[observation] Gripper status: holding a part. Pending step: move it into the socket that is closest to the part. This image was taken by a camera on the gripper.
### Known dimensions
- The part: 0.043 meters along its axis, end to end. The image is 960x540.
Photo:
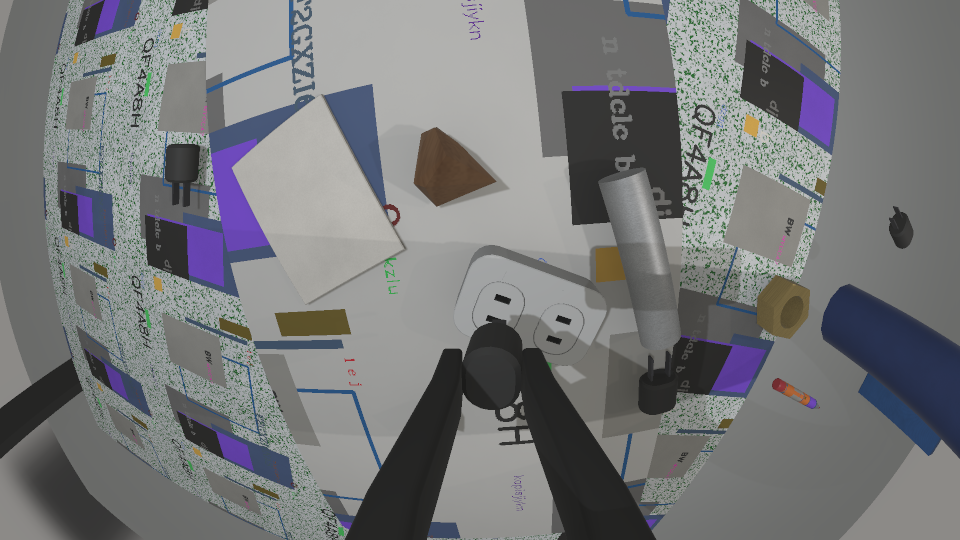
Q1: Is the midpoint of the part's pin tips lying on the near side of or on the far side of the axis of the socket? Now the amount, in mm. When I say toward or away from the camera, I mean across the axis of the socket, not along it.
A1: 1.1 mm to the far side
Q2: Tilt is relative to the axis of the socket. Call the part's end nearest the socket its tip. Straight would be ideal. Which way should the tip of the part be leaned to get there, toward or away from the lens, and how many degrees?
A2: Toward the lens, 2°
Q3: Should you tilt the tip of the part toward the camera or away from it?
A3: toward
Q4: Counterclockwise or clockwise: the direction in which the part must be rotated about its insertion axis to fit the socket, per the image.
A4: clockwise
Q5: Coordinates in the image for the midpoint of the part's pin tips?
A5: [499, 333]
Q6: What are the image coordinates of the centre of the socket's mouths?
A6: [498, 309]
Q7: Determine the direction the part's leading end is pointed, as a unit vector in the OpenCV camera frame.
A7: [0.12, -0.25, 0.96]
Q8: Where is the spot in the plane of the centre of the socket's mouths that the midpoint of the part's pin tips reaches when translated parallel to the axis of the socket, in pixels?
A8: [498, 311]
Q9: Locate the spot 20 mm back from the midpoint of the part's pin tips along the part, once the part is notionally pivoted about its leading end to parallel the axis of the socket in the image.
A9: [499, 355]
